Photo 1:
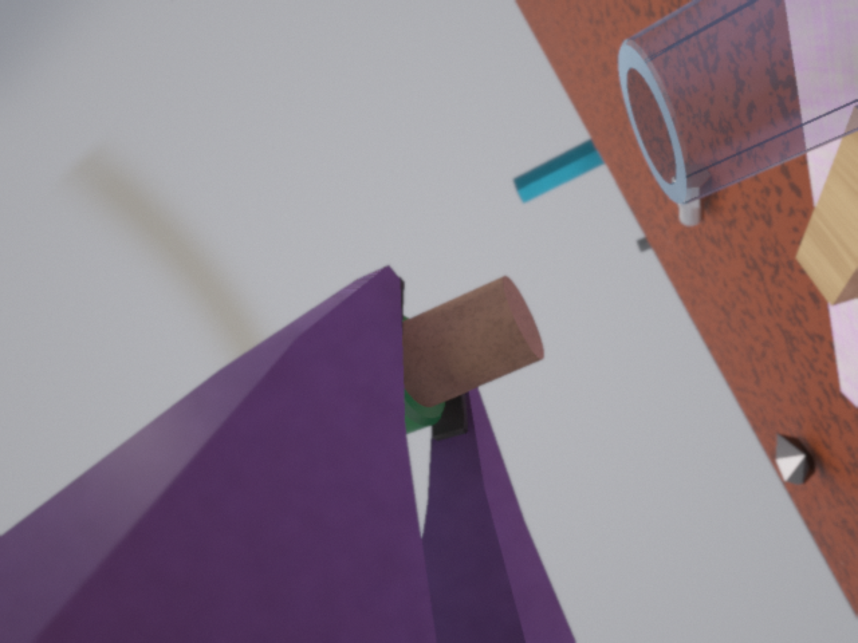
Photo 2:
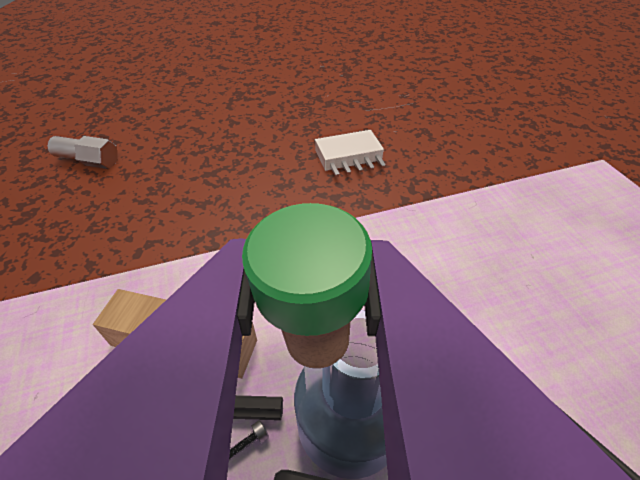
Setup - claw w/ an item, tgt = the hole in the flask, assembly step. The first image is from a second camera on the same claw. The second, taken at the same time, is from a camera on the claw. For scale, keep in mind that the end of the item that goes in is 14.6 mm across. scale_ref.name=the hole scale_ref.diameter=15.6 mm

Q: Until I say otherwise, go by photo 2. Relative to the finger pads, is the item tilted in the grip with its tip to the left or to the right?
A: Right

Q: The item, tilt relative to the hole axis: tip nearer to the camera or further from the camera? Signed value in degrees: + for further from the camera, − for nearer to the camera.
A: 1

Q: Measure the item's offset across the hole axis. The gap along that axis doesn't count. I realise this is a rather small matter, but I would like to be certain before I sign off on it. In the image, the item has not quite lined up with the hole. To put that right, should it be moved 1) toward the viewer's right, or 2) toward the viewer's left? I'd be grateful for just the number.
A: 1

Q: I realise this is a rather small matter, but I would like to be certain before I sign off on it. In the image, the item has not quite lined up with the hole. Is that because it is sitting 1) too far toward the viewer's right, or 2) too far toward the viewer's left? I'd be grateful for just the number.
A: 2

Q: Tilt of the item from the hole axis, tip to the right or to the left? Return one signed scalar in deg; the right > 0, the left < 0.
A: 2

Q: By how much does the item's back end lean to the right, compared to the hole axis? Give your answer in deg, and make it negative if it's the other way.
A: -2

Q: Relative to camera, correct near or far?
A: Far

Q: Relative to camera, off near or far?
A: Near

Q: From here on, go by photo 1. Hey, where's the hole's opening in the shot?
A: (650, 128)

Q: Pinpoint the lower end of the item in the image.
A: (524, 316)

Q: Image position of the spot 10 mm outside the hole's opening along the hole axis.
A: (574, 166)

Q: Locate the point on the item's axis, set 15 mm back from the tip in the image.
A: (439, 353)

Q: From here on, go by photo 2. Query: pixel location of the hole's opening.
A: (360, 341)

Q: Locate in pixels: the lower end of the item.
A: (317, 338)

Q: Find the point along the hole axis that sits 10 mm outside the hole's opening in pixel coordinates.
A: (363, 323)

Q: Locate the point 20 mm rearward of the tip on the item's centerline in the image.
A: (311, 284)

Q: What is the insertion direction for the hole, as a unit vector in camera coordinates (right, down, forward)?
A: [0.01, 0.66, 0.75]

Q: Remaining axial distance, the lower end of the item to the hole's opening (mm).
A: 24.2 mm

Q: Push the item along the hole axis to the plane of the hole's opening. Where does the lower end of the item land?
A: (318, 383)

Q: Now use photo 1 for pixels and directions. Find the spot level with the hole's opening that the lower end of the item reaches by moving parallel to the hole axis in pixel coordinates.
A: (701, 248)
